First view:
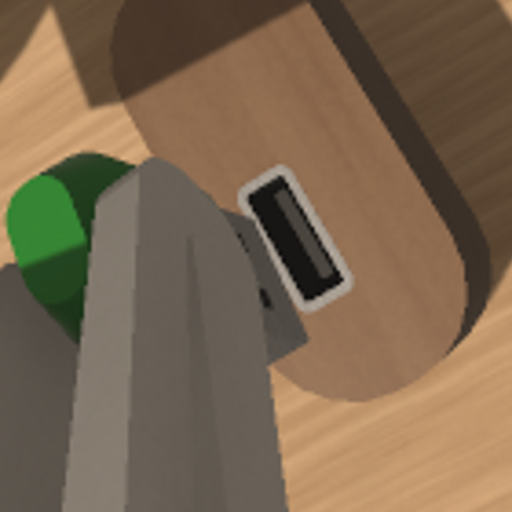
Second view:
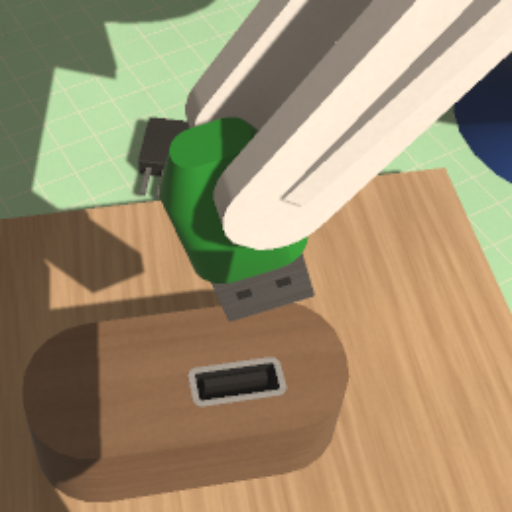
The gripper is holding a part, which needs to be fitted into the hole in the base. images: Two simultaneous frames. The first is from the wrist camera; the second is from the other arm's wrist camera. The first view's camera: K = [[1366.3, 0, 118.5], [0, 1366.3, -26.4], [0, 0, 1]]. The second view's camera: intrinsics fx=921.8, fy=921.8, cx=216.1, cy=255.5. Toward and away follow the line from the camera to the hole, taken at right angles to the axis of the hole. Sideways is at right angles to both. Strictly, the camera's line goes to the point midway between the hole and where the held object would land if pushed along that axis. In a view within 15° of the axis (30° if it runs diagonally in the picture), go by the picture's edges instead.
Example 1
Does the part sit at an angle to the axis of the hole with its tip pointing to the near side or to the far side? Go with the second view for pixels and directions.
far side
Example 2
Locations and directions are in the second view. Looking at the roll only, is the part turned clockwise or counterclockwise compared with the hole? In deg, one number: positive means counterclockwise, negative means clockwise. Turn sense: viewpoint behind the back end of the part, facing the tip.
0.7
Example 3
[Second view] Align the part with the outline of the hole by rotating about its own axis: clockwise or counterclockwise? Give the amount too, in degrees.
clockwise, 0.7°
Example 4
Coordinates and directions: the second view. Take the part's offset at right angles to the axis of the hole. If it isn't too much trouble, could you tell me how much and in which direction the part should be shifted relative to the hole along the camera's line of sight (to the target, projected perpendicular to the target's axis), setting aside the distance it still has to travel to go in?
2.2 mm toward the camera
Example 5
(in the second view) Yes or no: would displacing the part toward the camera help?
Yes
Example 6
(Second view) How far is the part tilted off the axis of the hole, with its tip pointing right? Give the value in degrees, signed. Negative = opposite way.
15.0
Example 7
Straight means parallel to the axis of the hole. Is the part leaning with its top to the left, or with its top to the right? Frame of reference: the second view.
Top to the left
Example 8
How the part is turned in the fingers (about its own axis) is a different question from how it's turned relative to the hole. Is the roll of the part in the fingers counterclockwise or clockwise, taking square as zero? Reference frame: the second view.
clockwise
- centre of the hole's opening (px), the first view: (294,238)
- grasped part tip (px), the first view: (261,290)
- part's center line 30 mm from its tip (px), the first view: (66,243)
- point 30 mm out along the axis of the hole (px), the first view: (186,276)
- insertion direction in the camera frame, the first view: [0.41, 0.07, 0.91]
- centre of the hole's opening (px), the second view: (237,381)
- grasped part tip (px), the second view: (268,296)
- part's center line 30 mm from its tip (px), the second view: (215,155)
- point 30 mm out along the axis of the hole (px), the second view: (249,259)
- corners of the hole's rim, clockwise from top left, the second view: (194,373), (273,362), (280,389), (199,401)
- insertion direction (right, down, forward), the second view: [-0.03, 0.61, 0.79]
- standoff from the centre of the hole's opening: 19.6 mm
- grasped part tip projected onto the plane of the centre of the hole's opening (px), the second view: (258,371)
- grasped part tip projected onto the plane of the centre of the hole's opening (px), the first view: (322,263)
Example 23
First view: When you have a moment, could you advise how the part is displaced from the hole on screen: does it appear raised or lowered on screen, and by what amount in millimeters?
Lowered, 3.3 mm
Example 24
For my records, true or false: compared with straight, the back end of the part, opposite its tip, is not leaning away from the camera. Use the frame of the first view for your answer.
False
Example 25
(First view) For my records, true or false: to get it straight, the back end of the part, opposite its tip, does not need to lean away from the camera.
True
